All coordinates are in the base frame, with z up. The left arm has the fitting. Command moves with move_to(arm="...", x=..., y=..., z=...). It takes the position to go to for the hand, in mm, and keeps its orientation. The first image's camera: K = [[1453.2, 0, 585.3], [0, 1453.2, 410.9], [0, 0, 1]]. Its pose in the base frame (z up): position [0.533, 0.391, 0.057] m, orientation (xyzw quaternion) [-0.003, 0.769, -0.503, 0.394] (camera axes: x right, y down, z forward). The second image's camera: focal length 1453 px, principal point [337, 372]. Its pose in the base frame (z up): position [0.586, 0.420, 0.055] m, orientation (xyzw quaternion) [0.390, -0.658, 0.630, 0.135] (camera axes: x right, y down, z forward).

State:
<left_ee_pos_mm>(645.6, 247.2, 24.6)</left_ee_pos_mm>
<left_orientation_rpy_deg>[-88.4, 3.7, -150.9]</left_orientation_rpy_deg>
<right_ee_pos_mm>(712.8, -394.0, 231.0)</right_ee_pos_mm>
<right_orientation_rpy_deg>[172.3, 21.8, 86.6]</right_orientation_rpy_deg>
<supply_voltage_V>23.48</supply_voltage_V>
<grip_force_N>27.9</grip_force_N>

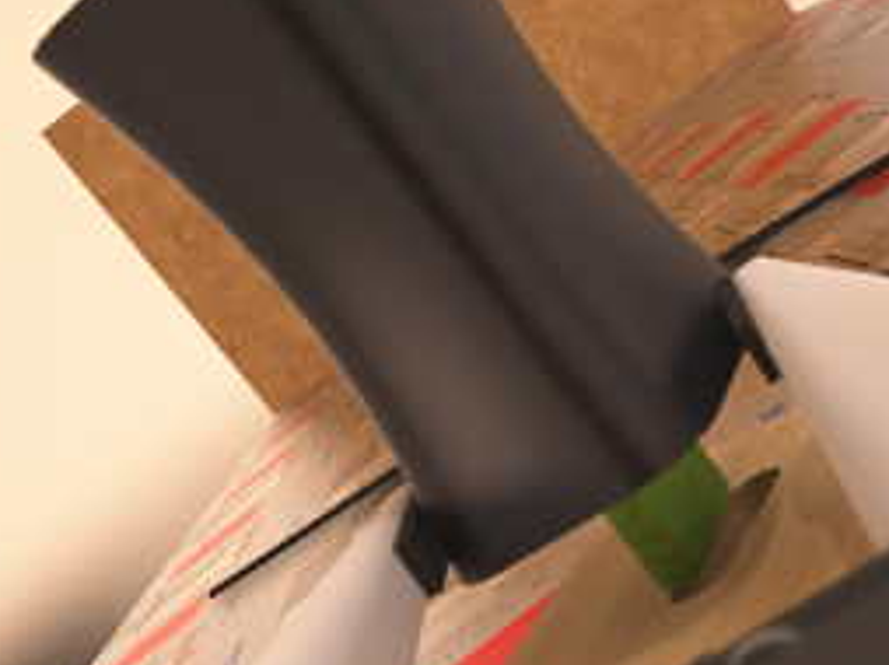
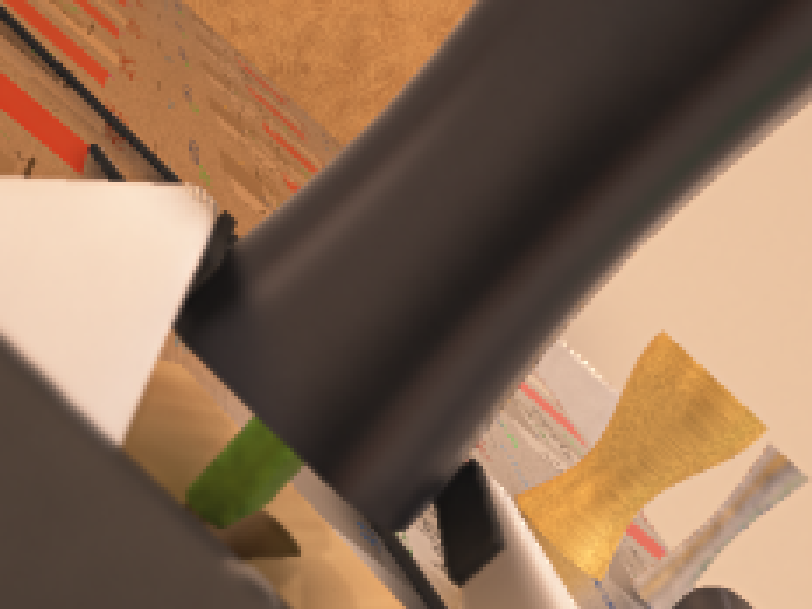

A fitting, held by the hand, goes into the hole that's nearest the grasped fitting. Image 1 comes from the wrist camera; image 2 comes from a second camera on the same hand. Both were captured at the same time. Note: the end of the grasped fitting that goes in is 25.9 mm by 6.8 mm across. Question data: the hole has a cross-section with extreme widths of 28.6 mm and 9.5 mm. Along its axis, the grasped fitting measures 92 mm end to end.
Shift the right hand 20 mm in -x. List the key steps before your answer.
Now at (712.8, -394.0, 231.0)
Move by (-20.0, 0.0, 0.0)
x: 712.8 - 20.0 = 692.8
y: -394.0 + 0.0 = -394.0
z: 231.0 + 0.0 = 231.0
Answer: move_to(arm="right", x=692.8, y=-394.0, z=231.0)
